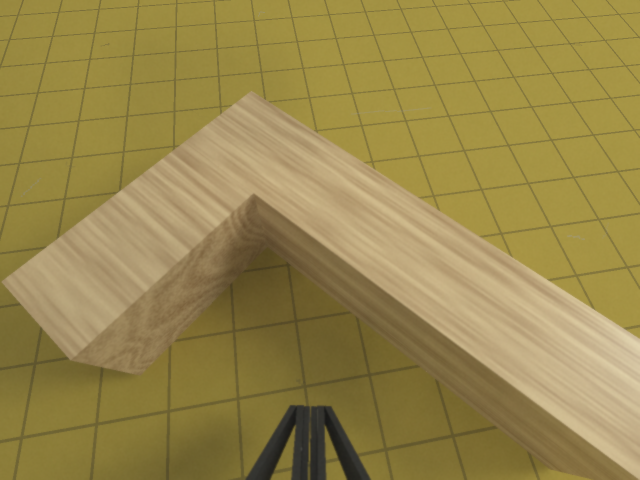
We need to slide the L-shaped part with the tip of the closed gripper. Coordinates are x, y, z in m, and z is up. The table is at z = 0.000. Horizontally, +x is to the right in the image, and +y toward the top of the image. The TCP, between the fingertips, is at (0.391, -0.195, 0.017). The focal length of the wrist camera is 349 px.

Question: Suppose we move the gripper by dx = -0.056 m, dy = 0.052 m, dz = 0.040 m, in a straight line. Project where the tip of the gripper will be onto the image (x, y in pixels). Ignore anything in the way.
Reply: (19, 113)

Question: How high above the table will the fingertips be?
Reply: 0.057 m

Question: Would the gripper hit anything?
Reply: No.

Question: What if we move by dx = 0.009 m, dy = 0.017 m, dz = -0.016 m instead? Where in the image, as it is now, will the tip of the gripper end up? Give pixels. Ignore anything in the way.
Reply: (342, 348)

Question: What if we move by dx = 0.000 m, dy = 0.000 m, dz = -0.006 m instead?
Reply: (310, 413)
